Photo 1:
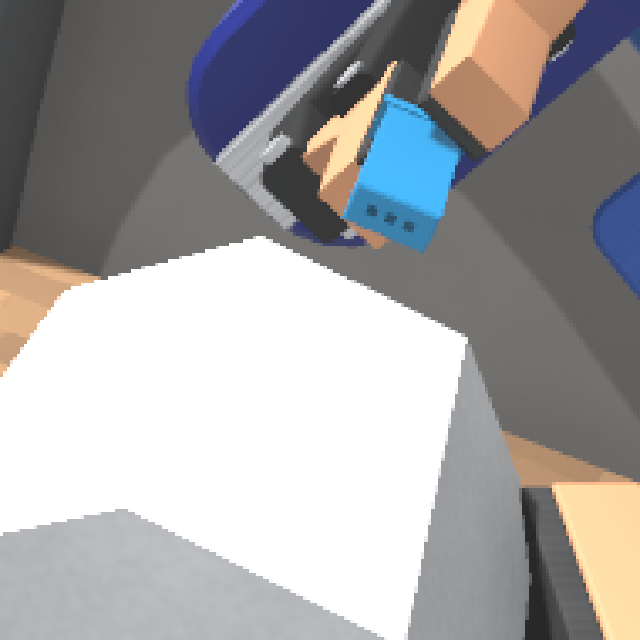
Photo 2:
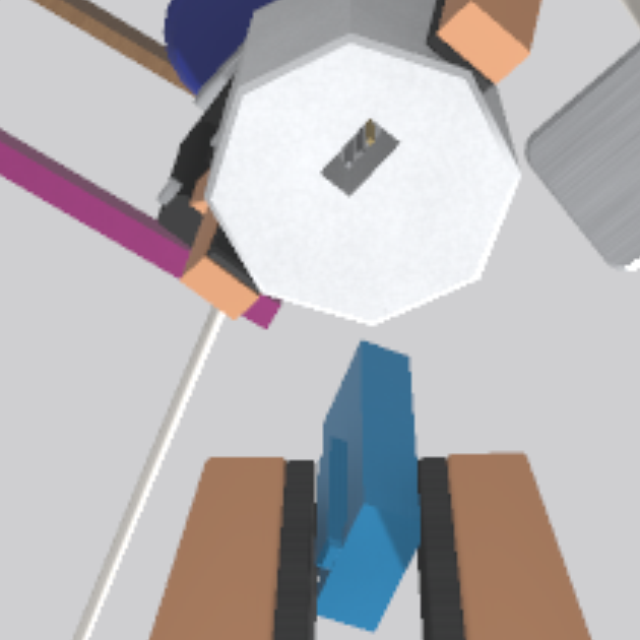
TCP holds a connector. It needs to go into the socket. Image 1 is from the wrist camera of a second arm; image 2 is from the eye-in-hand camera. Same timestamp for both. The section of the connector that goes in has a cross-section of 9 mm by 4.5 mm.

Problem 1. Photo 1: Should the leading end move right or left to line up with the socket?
Right
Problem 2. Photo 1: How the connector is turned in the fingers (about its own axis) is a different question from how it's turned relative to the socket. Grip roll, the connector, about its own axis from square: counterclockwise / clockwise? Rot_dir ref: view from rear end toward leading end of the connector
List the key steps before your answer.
Across its leading end, its midline runs from (349, 201) to (432, 236)
Square in the fingers, that would run from (358, 188) to (422, 249)
So it's rolled about 22° clockwise
Answer: Clockwise
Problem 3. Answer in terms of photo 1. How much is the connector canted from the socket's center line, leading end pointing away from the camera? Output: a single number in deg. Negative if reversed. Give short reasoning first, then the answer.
Leading end at (390, 218)
20 mm back along its center line: (415, 145)
If it were straight, that would be at (415, 145)
The difference has a component of 0.0 px towards the camera
At about 8.39 px/mm, that's 0.0 / 8.39 = 0.0 mm
Its rear end leans asin(0.0 / 20) = 0° that way
Answer: 0
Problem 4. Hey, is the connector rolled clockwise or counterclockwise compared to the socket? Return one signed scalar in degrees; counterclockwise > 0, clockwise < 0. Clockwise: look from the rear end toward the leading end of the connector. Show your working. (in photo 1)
Across its leading end, its midline runs from (349, 201) to (432, 236)
Matched to the socket, that would run from (345, 214) to (435, 223)
So it's rolled about 19° counterclockwise
Answer: 19
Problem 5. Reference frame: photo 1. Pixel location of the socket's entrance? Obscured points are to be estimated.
(298, 516)
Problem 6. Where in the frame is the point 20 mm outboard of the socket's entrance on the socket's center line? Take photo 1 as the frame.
(344, 378)
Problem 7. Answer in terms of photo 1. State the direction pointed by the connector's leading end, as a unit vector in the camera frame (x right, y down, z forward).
[-0.24, 0.43, -0.87]
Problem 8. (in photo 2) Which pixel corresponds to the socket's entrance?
(359, 158)
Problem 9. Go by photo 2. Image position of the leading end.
(366, 387)
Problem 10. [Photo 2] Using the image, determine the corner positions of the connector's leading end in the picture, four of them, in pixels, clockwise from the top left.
(361, 337), (409, 354), (370, 435), (323, 420)
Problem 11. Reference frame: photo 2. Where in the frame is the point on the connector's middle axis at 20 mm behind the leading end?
(368, 528)
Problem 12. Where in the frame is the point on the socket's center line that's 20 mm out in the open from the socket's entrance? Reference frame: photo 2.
(360, 229)
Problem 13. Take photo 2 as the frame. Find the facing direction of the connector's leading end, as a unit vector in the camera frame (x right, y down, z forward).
[-0.01, -0.43, 0.90]
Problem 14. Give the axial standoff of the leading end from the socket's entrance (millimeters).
50.8 mm
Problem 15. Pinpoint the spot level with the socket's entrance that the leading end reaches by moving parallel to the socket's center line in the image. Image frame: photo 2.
(362, 164)
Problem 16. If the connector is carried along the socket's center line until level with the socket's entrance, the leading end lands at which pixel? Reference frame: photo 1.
(292, 506)
